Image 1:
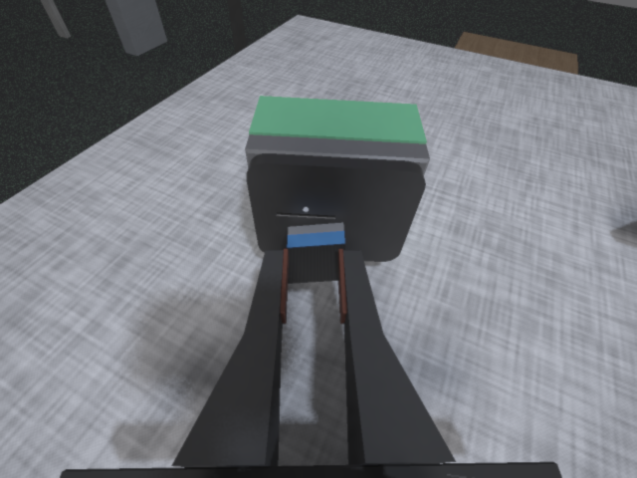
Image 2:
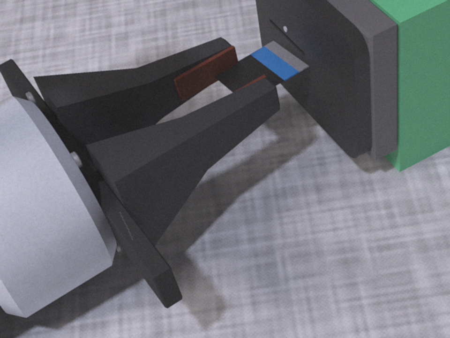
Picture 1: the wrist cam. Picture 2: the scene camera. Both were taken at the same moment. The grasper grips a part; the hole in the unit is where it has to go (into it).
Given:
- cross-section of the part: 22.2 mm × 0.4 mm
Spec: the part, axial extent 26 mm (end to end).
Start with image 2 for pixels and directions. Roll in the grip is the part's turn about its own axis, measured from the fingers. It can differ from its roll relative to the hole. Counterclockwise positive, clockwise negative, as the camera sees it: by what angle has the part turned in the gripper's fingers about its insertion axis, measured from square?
8°
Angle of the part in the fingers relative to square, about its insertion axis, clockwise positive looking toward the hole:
-8°
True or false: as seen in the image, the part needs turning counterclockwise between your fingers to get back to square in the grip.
False
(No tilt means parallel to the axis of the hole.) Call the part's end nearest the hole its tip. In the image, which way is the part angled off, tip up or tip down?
Tip up
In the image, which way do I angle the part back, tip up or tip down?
Tip down
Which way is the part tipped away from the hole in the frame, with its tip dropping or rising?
rising
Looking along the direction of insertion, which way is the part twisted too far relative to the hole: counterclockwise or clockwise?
counterclockwise
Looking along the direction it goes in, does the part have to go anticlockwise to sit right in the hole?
No
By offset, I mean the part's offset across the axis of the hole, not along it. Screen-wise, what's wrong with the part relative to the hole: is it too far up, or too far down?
It's too far down on the screen.
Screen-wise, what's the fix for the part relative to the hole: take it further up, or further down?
Take it further up on the screen.
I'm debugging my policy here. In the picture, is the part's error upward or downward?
Downward
